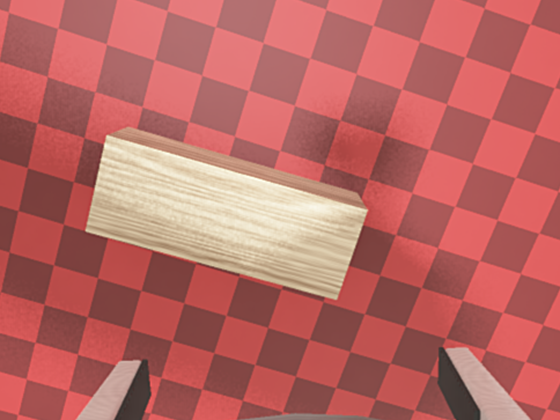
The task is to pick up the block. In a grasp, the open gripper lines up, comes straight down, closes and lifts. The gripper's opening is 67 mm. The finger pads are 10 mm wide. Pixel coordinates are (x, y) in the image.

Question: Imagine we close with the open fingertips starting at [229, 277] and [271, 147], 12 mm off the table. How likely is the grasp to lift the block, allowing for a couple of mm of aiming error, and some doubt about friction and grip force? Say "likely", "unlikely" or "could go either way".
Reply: likely
